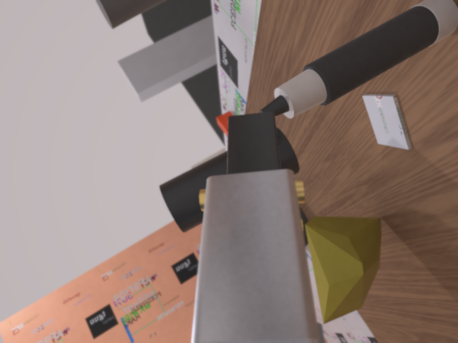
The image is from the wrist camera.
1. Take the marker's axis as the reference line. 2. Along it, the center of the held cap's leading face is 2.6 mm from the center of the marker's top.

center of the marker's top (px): (262, 115)
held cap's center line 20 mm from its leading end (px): (231, 178)
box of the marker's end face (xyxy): [259, 110, 265, 120]
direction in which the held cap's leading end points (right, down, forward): [0.89, -0.46, 0.06]
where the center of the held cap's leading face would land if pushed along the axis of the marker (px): (292, 145)
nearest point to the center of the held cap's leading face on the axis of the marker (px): (256, 118)
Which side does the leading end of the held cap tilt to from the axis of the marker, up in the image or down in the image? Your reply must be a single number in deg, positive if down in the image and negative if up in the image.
+3
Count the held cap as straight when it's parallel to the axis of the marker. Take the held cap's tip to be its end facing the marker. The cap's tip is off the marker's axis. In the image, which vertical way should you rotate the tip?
Up
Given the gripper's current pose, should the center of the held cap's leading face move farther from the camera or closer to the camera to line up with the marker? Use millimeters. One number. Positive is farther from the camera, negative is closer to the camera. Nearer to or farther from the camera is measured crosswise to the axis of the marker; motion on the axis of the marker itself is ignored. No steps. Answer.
+11.1
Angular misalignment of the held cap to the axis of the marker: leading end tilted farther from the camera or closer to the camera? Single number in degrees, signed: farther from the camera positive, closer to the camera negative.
-6
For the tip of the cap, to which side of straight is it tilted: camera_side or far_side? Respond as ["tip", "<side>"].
["tip", "camera_side"]
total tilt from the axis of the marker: 7 degrees
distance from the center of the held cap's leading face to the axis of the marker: 17.8 mm
